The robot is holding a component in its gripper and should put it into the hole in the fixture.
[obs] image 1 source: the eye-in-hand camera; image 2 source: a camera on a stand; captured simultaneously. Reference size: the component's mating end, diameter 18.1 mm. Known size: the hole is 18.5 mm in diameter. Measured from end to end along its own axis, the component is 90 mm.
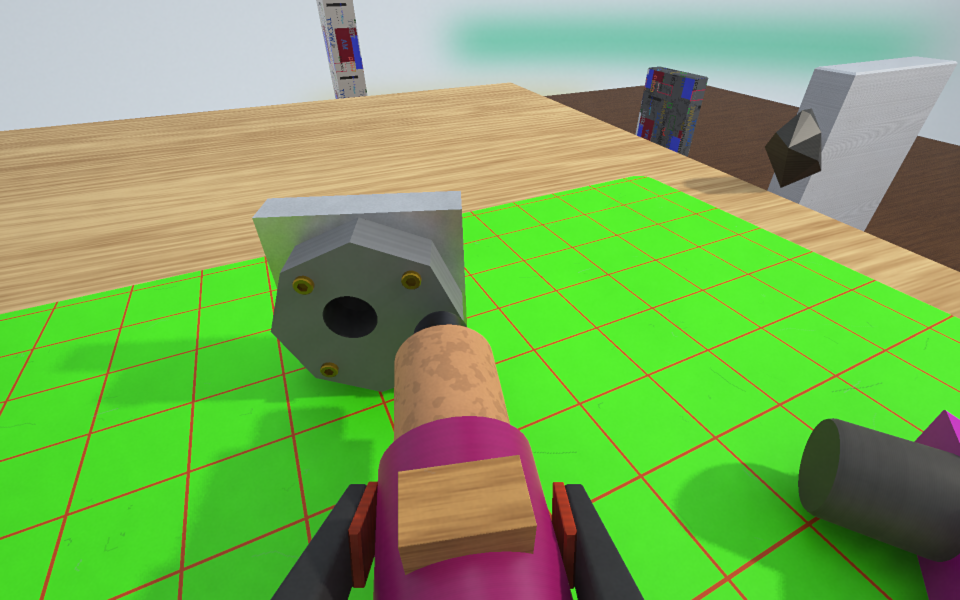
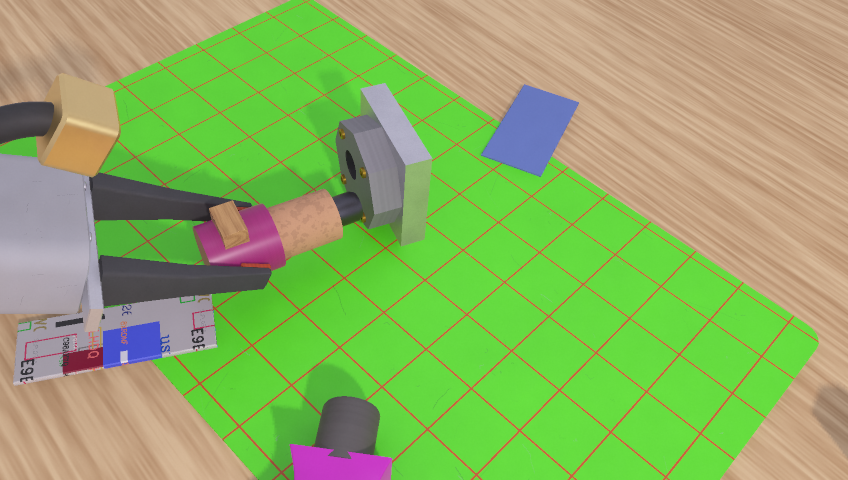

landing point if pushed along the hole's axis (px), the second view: (369, 201)

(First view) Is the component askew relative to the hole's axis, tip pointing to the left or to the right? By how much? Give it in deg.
left, 5°
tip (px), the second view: (357, 204)
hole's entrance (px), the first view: (350, 317)
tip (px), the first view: (440, 328)
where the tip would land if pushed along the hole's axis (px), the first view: (440, 315)
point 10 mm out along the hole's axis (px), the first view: (344, 336)
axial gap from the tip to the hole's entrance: 7.4 mm
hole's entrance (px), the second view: (350, 164)
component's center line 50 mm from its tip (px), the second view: (275, 233)
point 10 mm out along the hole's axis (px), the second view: (335, 169)
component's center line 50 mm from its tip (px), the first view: (455, 459)
